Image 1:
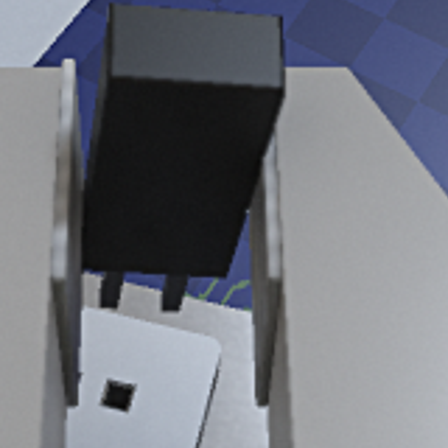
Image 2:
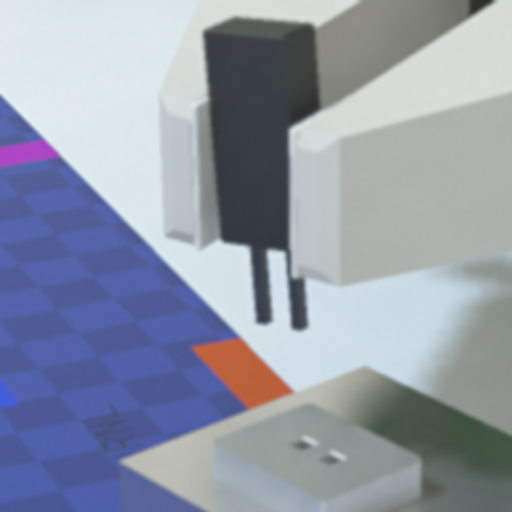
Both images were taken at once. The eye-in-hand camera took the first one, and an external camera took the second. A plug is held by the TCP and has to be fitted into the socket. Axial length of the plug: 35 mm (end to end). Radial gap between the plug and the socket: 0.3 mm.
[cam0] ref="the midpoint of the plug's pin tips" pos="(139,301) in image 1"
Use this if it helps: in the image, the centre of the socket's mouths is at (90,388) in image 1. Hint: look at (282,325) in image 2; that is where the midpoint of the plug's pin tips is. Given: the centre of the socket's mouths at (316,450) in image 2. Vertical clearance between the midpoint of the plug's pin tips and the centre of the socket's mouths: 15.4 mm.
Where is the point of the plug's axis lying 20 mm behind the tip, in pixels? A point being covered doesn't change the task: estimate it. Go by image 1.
(168,174)

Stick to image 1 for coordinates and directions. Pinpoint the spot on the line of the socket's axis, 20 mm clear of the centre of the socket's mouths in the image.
(85,279)

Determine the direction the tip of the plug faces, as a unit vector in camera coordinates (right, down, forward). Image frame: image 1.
[-0.12, 0.54, 0.83]

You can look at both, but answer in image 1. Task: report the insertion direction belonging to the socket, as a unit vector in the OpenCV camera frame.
[-0.02, 0.57, 0.82]

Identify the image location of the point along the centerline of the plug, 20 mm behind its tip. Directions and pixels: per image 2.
(268,160)

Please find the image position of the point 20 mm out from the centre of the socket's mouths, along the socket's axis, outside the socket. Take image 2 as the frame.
(315,295)

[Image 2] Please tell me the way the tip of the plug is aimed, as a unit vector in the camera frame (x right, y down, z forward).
[0.11, 0.90, 0.43]

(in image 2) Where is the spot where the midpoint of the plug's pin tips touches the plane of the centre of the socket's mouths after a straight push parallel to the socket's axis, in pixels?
(283,443)

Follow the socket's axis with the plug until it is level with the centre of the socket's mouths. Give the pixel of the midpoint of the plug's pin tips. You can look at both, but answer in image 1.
(138,383)

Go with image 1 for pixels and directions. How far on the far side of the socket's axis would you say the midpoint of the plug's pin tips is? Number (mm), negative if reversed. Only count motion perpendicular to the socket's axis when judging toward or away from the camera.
0

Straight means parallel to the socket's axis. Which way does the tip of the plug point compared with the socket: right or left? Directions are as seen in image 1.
Left

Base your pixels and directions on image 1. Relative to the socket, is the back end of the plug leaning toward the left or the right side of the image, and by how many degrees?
Toward the right side, 5 degrees

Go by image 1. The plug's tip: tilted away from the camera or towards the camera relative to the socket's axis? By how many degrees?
2° away

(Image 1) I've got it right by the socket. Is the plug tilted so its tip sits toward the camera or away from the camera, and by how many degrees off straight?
Tip away from the camera, 2°

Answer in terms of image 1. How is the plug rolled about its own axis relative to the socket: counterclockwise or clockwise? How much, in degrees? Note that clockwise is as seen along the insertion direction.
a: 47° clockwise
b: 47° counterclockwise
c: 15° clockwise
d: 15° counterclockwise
d

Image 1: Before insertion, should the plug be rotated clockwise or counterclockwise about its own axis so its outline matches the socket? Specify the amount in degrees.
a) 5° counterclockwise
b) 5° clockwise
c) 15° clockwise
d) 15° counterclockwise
c

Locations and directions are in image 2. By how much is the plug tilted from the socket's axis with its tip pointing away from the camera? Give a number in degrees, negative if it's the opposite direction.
-4

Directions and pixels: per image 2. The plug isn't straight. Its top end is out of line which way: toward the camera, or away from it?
away
